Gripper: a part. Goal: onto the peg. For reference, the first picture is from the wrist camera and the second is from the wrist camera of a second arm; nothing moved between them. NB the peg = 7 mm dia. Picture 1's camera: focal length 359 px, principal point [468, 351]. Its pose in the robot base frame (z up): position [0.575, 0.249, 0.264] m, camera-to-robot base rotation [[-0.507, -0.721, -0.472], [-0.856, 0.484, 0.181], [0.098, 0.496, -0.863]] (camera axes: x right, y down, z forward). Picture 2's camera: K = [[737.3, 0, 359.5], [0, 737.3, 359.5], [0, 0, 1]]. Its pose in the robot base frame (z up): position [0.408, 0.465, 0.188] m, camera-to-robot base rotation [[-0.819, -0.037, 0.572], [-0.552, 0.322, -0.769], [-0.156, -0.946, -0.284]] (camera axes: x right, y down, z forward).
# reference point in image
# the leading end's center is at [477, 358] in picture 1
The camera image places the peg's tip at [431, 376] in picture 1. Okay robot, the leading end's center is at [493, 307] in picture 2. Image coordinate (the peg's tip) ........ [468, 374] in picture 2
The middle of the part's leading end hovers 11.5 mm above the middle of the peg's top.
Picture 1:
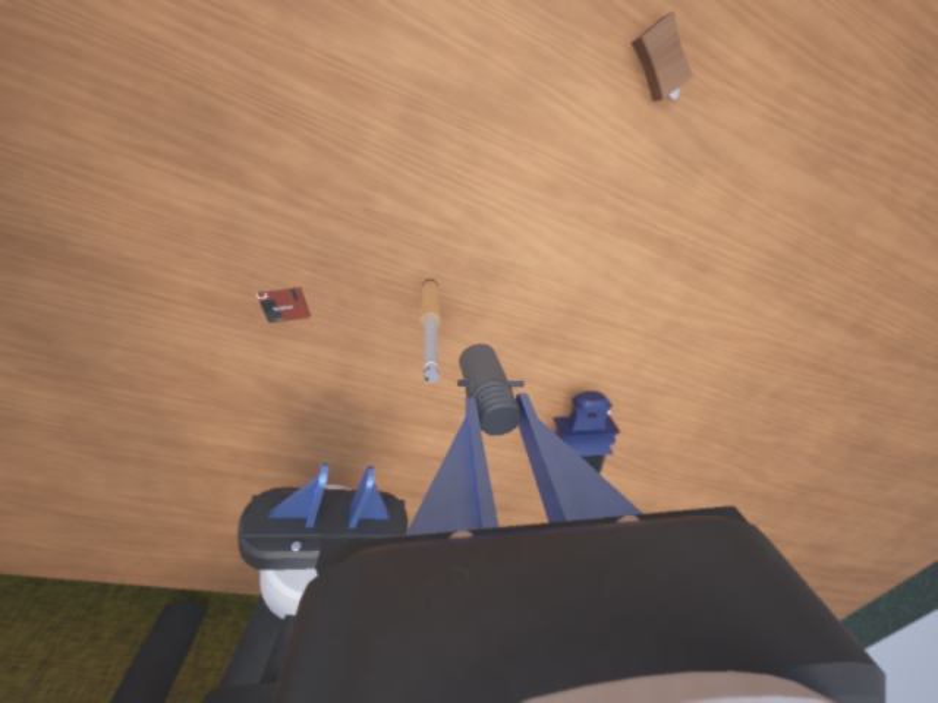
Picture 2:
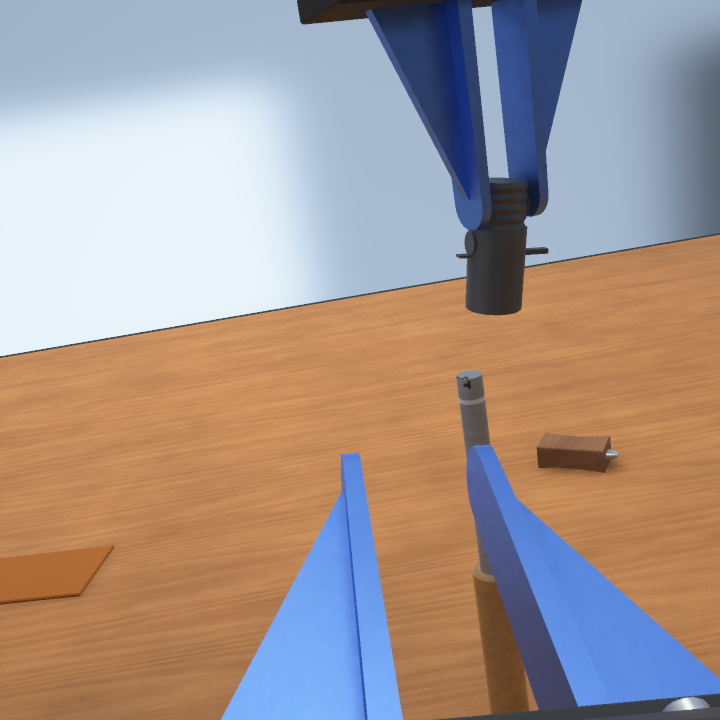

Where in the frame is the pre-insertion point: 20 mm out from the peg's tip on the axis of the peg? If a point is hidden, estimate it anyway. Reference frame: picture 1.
[431, 403]
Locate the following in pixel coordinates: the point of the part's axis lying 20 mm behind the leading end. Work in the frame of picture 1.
[489, 390]
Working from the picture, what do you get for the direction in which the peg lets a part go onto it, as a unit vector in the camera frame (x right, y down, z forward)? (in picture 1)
[-0.10, -0.50, 0.86]
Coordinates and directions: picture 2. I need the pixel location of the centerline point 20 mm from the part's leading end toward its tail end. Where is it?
[496, 239]
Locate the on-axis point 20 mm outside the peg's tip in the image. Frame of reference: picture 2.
[460, 301]
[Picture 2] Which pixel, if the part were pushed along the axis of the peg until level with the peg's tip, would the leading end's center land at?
[497, 345]
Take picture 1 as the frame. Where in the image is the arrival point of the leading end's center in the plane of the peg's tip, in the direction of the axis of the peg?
[474, 345]
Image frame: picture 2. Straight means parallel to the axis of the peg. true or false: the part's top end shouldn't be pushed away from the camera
false
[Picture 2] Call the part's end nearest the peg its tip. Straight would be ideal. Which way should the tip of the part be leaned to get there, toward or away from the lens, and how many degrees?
Toward the lens, 2°
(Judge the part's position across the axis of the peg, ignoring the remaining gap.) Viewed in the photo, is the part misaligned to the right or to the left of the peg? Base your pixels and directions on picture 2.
Right
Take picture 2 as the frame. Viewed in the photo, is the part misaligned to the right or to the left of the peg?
Right
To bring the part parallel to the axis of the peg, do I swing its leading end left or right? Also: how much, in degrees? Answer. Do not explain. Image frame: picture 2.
9° right
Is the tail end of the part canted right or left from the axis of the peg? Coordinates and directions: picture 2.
right
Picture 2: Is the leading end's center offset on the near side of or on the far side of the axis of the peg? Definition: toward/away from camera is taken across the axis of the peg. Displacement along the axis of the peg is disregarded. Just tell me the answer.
far side
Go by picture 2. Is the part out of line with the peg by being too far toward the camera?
No
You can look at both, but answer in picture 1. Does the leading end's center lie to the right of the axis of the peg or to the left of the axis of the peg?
right
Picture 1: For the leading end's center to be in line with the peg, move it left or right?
left
